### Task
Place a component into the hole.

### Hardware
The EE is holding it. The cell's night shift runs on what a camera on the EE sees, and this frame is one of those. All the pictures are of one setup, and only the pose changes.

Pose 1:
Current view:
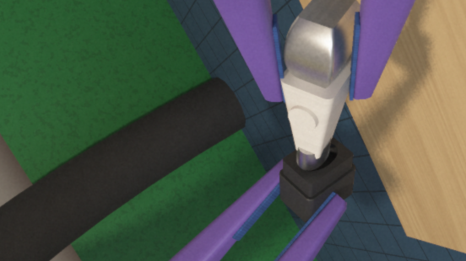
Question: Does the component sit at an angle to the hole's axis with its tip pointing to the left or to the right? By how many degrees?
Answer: Left, 2 degrees
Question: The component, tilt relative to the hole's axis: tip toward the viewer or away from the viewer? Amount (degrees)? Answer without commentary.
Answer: Away, 2 degrees
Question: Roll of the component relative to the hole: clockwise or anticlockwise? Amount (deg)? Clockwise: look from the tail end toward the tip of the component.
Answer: Anticlockwise, 22 degrees
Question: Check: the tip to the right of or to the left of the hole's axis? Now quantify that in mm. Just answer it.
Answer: Left, 1.9 mm
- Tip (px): (313, 154)

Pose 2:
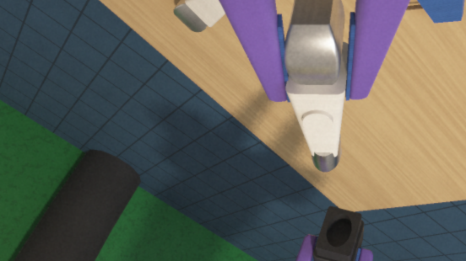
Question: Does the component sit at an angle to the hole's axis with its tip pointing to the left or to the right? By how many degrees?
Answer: Right, 2 degrees
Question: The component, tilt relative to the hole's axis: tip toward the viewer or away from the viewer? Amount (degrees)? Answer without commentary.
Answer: Toward, 3 degrees
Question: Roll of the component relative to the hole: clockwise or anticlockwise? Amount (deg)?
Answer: Anticlockwise, 11 degrees
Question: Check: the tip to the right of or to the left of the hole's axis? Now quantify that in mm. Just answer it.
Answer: Left, 4.7 mm
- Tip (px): (326, 154)
